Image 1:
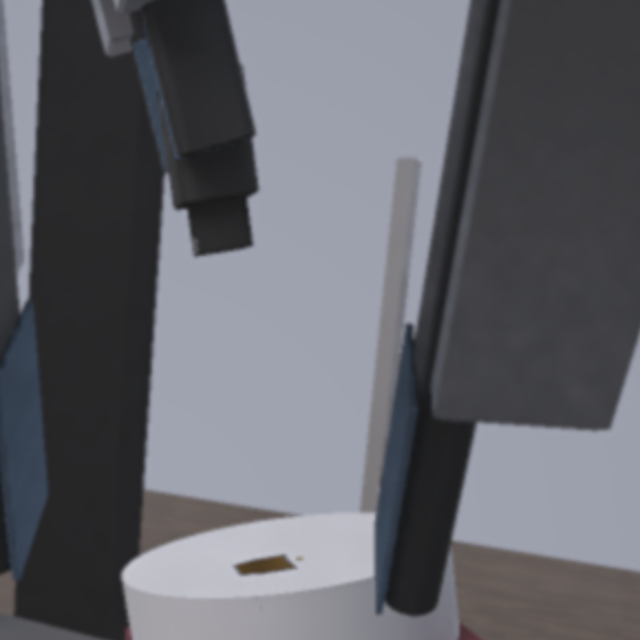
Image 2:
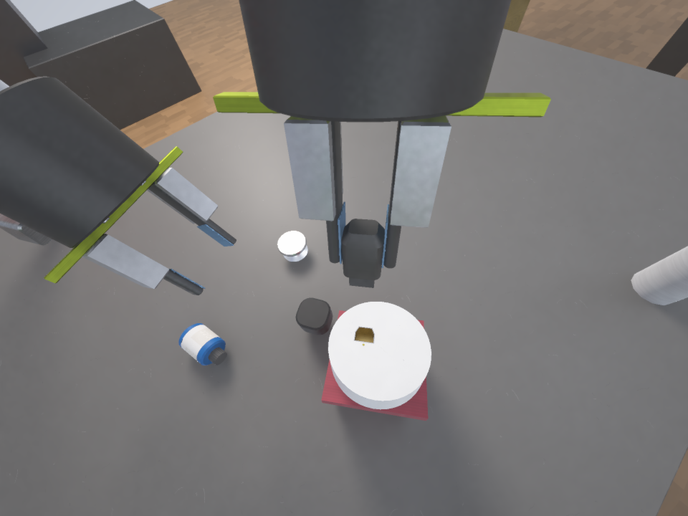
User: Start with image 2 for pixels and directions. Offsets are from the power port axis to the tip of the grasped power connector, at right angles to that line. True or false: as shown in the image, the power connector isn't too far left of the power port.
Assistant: False
